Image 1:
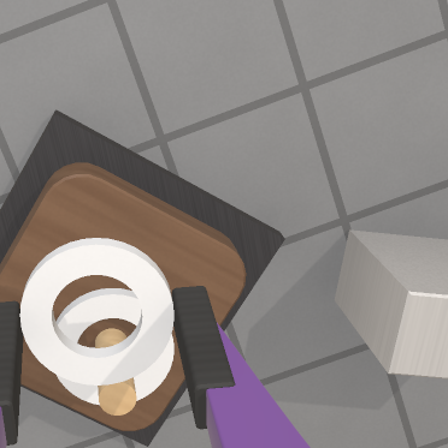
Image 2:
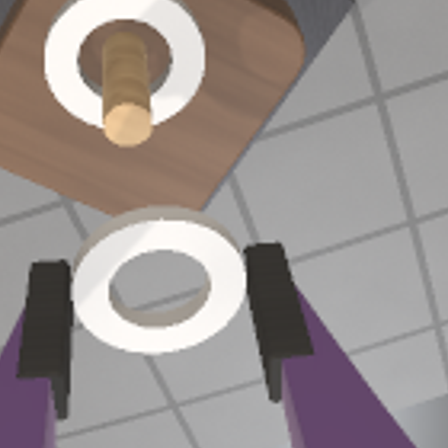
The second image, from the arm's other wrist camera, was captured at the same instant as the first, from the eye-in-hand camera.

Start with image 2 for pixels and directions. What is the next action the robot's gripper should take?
Swing the gripped collar's back end 2.9 degrees left, pivoting on its leading end. Shift the gripped collar 26.9 mm to the near side. Then push it straight on.
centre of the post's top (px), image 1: [117, 398]
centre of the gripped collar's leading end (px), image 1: [97, 308]
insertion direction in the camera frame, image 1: [-0.04, -0.31, 0.95]
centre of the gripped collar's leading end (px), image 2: [157, 274]
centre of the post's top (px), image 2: [128, 125]
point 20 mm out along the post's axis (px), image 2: [131, 191]
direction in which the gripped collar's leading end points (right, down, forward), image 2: [-0.10, -0.55, 0.83]
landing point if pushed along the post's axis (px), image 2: [154, 244]
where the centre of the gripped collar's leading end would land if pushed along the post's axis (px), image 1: [95, 291]
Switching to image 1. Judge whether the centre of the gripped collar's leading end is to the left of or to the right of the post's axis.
left
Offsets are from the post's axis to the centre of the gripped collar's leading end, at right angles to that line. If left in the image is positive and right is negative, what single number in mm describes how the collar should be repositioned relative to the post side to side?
-2.5 mm
